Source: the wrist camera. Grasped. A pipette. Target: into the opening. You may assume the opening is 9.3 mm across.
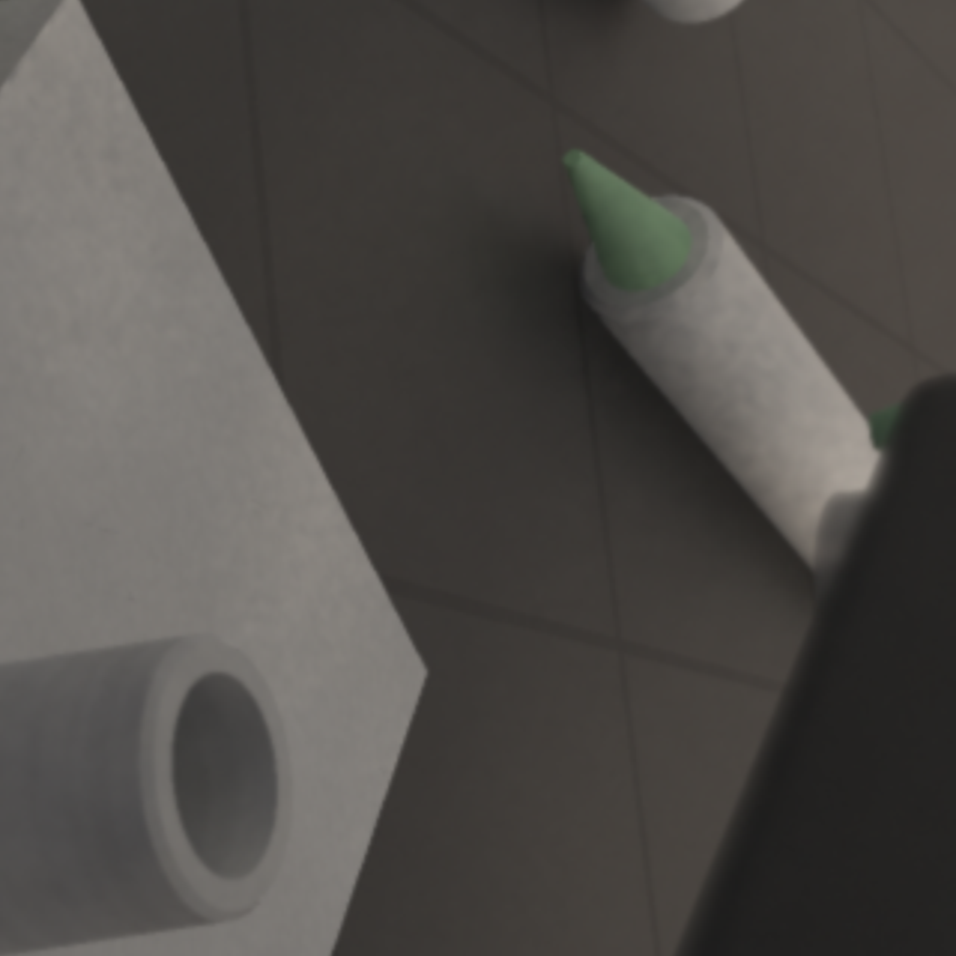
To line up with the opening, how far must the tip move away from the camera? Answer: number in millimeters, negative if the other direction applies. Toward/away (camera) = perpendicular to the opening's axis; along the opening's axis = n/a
-2.2
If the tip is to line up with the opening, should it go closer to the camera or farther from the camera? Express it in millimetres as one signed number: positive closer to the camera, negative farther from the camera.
2.2
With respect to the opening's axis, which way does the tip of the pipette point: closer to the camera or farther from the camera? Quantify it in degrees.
2° farther
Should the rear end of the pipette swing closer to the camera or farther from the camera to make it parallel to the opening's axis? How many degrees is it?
2° farther
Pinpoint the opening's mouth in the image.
(226, 775)
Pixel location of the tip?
(874, 432)
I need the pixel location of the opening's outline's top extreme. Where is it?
(213, 671)
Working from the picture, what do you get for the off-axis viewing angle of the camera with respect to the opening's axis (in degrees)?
63
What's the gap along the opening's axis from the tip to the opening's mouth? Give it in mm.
30.1 mm
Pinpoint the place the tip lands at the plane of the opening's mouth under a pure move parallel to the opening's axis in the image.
(219, 531)
